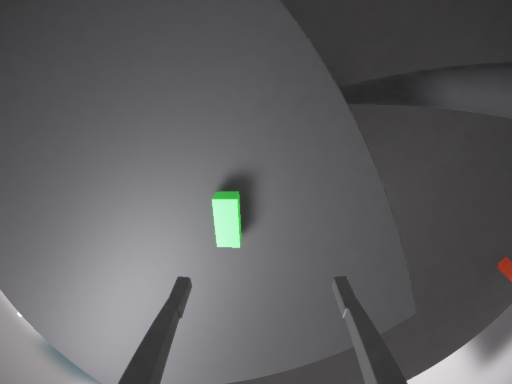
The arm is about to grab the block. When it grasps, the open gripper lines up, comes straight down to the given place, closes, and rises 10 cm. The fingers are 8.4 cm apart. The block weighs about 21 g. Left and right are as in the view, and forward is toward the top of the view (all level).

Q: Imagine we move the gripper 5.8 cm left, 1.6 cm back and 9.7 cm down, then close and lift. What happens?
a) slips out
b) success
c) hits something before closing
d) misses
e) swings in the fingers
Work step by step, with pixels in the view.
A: Open fingertips: (163, 225) and (244, 226)
Their height above the table: 1.0 cm
Way in: clear.
The fingers overlap it by 1.0 cm from their tips.
Width at the pads: 2.6 cm
Once gripped, the pads press on it about 20° from head-on.
Weight: about 21 g
Center of mass: (227, 219), 0.8 cm horizontally from the middle of where it's gripped
The pads can hold that.
Answer: b

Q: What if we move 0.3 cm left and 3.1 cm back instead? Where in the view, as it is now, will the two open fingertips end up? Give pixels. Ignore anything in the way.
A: (195, 313) and (319, 314)

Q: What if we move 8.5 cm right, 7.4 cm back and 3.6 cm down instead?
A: (308, 313) and (388, 303)

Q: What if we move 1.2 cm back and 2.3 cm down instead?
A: (201, 272) and (321, 272)

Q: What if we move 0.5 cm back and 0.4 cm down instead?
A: (194, 283) and (329, 283)

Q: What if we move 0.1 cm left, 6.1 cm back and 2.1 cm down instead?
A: (208, 317) and (310, 317)

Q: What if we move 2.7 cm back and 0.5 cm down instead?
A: (199, 305) and (323, 305)

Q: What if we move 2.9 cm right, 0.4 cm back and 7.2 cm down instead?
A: (246, 229) and (341, 227)
